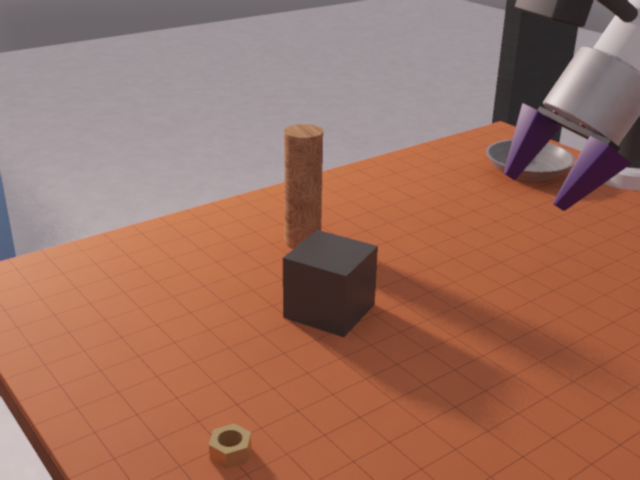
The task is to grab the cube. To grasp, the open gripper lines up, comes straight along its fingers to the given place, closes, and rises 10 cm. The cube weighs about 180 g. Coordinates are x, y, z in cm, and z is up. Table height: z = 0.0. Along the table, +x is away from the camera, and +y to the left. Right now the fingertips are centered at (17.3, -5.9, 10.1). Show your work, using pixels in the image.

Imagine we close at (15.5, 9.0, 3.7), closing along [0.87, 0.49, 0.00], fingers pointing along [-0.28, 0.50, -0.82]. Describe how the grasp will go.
Open fingertips: (336, 250) and (375, 282)
Their height above the table: 3.7 cm
Way in: clear.
The fingers overlap it by 2.6 cm from their tips.
They meet a corner or a slope.
That's too steep for friction to hold.
Answer: It slips out as the fingers close.
